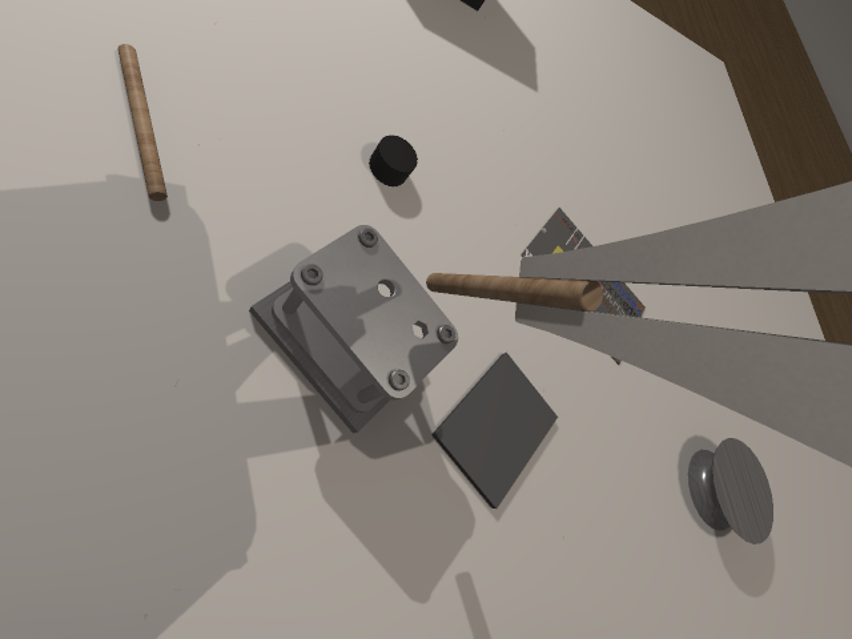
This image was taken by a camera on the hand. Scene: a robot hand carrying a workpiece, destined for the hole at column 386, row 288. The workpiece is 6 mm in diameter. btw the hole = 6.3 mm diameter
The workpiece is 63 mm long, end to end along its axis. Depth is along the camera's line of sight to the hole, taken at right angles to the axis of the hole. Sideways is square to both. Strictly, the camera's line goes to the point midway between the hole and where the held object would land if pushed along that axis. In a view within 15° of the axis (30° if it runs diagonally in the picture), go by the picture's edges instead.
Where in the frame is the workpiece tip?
(434, 282)
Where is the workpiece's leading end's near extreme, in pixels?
(426, 287)
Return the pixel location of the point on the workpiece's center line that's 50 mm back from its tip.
(543, 291)
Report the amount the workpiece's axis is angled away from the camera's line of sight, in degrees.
27.8 degrees
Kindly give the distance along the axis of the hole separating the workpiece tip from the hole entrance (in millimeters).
16.7 mm
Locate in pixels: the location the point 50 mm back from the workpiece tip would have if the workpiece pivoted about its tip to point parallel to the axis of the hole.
(546, 196)
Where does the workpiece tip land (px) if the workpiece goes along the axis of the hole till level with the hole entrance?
(410, 300)
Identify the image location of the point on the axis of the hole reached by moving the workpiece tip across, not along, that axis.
(408, 268)
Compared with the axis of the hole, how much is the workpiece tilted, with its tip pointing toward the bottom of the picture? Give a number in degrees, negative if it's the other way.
-17.5
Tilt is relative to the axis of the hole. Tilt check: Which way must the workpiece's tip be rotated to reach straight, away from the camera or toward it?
The tip must be rotated 17.9° toward the camera.
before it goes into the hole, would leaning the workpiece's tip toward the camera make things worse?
no
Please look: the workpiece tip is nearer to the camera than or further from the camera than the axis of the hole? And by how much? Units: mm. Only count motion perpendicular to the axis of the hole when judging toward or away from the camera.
Further, 4.1 mm
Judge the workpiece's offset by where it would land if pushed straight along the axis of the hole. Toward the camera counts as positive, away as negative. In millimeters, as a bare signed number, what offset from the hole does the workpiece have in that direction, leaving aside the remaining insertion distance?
-4.1
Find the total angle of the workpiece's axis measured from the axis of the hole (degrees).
24.8 degrees
